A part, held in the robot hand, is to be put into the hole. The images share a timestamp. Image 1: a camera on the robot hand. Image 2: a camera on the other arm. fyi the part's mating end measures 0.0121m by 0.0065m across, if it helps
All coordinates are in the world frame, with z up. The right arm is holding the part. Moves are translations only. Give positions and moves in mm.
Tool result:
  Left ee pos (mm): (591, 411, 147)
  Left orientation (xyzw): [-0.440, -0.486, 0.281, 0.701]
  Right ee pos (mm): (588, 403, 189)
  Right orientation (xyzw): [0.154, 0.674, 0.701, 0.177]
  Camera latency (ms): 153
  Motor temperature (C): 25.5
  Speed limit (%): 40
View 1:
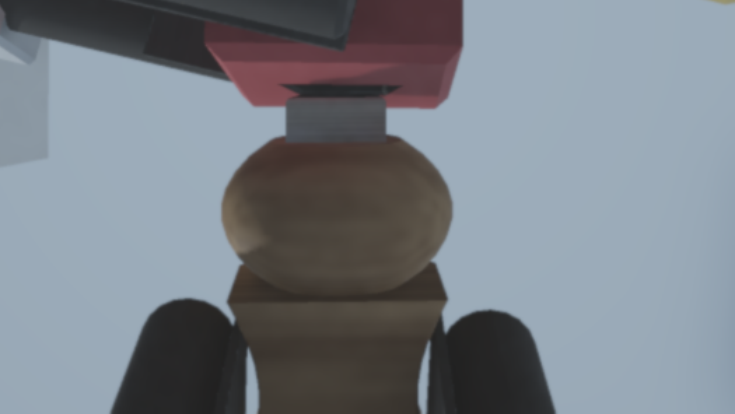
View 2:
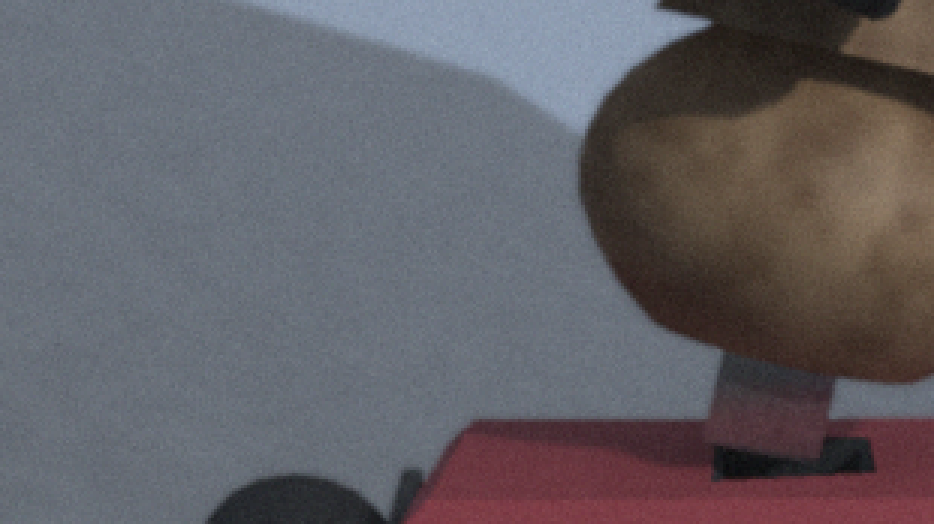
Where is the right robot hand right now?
(588, 403, 189)
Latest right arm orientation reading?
[0.154, 0.674, 0.701, 0.177]
